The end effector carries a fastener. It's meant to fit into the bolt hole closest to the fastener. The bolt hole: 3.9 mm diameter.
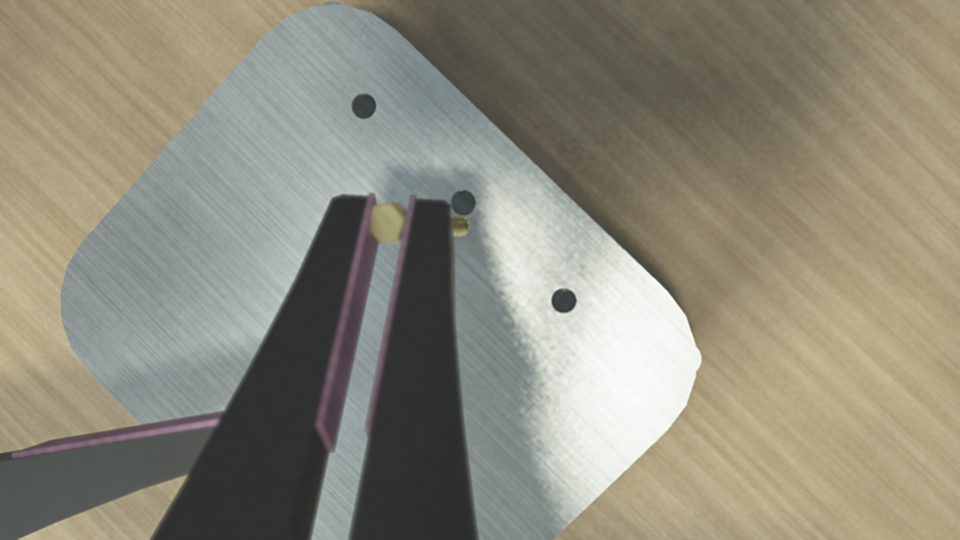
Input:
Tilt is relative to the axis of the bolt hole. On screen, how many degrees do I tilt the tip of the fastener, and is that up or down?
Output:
2°, up

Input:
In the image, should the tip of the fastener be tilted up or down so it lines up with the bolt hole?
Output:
up

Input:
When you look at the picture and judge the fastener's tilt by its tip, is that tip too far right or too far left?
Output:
The tip is too far right.

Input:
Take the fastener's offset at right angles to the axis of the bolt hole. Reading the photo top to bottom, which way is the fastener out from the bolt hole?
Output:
Toward the bottom
